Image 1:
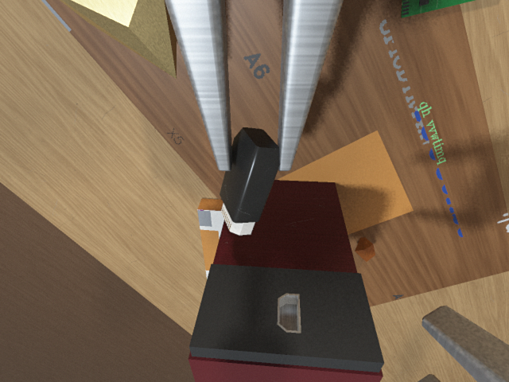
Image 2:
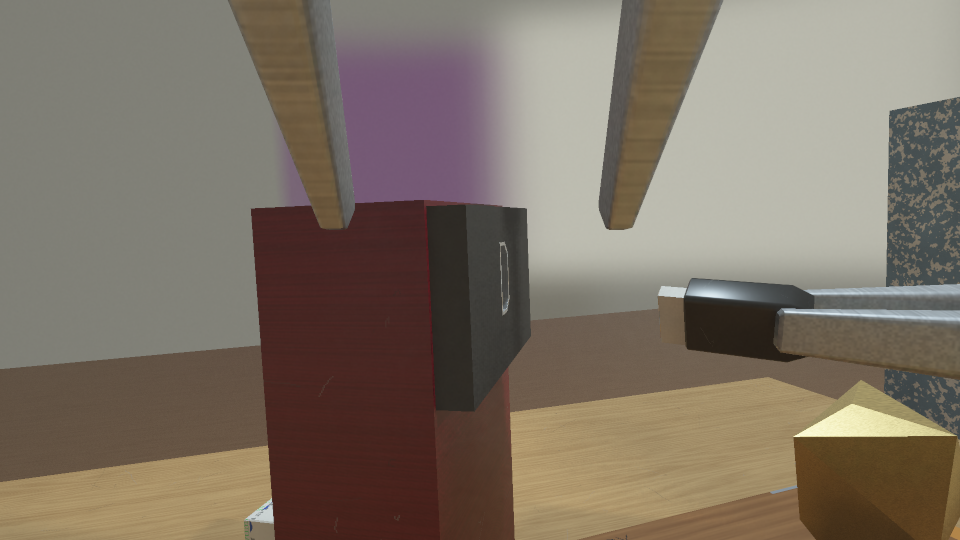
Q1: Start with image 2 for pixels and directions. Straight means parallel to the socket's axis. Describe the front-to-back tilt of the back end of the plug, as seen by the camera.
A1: Leaning toward the camera
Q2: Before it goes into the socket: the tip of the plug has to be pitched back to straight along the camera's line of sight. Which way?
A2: Toward the lens
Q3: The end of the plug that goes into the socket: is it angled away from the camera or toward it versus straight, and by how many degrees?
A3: Away from the camera, 15°
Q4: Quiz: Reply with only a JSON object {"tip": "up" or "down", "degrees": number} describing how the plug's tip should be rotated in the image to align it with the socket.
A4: {"tip": "down", "degrees": 6}
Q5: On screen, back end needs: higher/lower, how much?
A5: Higher, 6°
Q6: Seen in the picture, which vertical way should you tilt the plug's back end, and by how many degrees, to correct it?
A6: Up, 6°
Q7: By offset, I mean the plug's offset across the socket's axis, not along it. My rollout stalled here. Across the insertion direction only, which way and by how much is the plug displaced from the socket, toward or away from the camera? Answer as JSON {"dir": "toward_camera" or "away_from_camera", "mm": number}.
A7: {"dir": "away_from_camera", "mm": 30.9}
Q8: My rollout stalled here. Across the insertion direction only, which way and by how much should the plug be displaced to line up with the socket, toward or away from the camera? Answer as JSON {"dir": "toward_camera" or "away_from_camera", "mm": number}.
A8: {"dir": "toward_camera", "mm": 30.9}
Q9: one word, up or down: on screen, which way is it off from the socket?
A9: down
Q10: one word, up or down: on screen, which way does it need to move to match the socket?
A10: up
